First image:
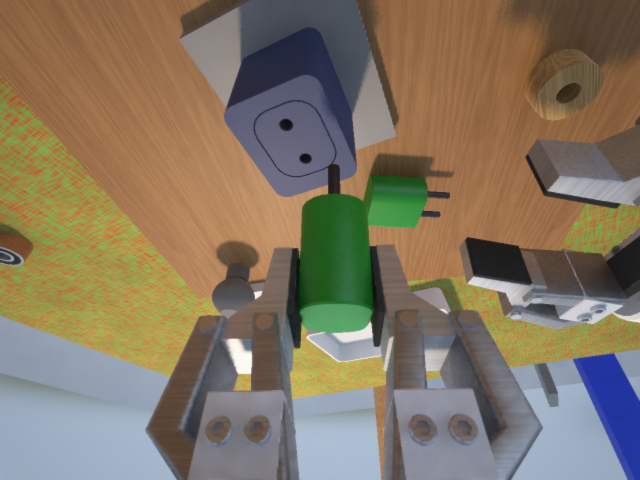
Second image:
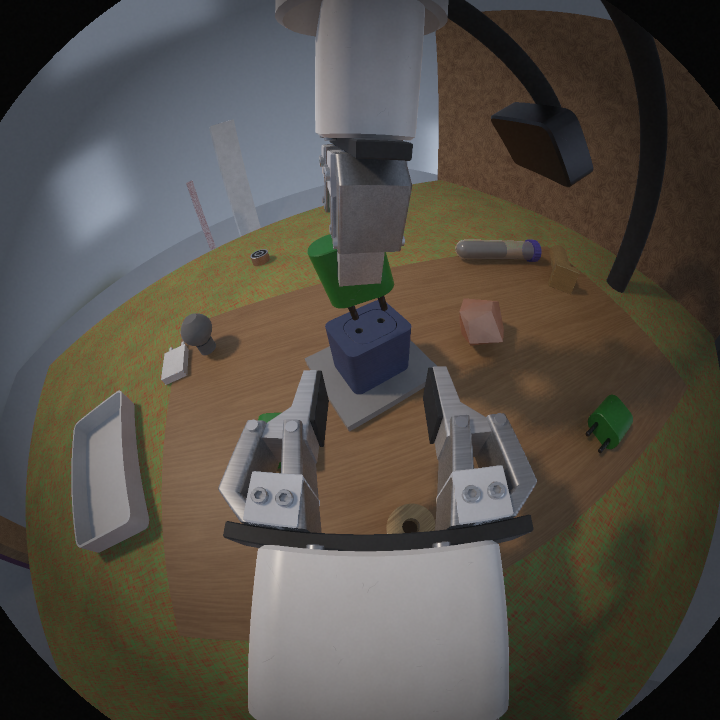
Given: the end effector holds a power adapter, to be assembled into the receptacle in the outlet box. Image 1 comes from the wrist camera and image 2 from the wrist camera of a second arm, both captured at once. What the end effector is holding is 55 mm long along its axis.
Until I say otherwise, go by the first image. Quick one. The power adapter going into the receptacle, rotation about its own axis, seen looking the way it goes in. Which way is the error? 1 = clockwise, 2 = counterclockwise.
1

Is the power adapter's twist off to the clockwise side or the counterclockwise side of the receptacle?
clockwise

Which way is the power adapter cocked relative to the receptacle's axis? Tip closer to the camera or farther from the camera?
Closer

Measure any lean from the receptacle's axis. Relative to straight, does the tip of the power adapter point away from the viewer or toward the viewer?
toward

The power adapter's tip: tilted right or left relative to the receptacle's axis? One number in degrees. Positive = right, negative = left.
-0.4

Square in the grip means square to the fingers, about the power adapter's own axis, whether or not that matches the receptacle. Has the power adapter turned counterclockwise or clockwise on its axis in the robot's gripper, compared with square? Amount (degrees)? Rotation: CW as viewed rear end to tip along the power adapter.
1.2° clockwise
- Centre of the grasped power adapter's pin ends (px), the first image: (333, 182)
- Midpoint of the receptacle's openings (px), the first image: (296, 142)
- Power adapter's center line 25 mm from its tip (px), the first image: (334, 238)
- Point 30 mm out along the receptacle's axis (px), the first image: (292, 189)
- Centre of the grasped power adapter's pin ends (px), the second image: (370, 313)
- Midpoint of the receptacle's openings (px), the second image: (370, 325)
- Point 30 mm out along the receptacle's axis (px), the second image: (367, 292)
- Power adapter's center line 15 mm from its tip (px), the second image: (363, 295)
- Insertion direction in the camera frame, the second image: [0.07, 0.63, 0.77]
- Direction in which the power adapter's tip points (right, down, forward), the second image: [0.27, 0.59, 0.76]
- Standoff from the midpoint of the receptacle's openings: 24.8 mm
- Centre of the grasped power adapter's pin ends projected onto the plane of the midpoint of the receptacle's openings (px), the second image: (372, 341)
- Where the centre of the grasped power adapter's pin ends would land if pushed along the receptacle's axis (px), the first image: (332, 144)
